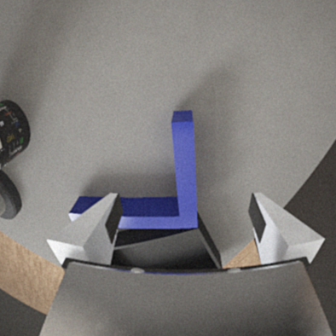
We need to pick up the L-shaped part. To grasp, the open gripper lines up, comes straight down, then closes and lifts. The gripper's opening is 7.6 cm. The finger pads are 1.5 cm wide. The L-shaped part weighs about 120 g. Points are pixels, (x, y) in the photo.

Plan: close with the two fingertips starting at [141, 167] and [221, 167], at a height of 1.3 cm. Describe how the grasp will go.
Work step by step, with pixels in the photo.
Way in: clear.
The fingers overlap it by 1.9 cm from their tips.
Width at the pads: 1.7 cm
Once gripped, the pads press on it head-on.
Weight: about 120 g
Center of mass: [151, 195], 4.6 cm horizontally from the middle of where it's gripped
The pads can hold that.
Answer: It's held firmly, and lifts cleanly.
